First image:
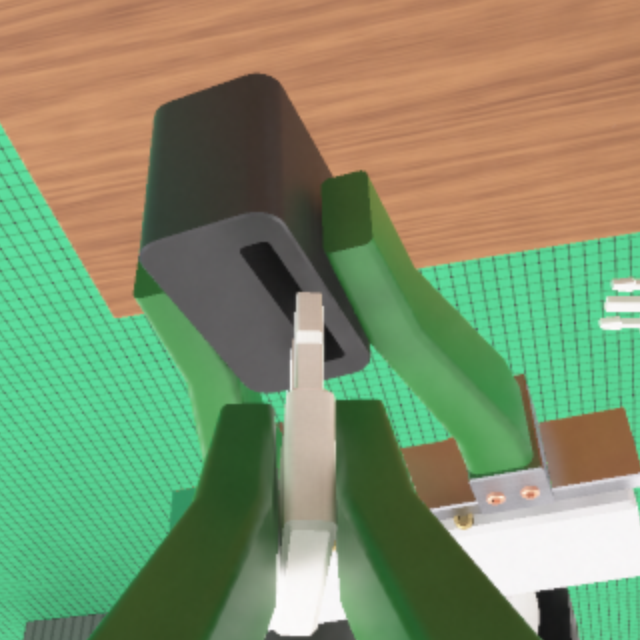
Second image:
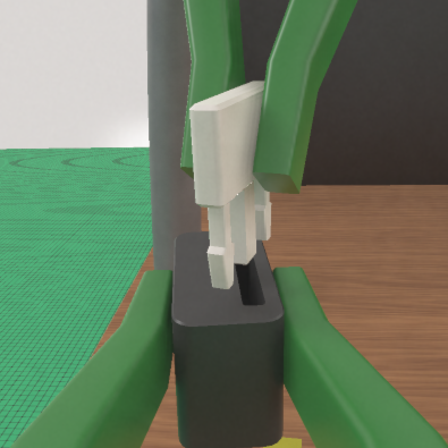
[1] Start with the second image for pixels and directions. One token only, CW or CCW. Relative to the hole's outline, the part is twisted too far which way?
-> CW
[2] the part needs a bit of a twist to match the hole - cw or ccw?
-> ccw
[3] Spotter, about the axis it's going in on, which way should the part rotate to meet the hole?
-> Counterclockwise
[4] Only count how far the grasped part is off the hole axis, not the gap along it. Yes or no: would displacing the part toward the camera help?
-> No
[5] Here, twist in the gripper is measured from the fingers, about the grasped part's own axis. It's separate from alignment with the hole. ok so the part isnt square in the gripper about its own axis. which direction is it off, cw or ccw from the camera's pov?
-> cw
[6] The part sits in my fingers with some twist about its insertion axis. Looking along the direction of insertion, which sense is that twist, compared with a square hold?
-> Clockwise
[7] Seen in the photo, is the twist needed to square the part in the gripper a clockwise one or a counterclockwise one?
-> It's a counterclockwise twist.
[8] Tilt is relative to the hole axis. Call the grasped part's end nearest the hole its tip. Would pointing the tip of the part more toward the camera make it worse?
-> Yes
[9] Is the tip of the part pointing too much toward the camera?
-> Yes
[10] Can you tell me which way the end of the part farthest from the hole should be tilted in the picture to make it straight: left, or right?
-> Right
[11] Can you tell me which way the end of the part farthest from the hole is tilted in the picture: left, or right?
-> Left
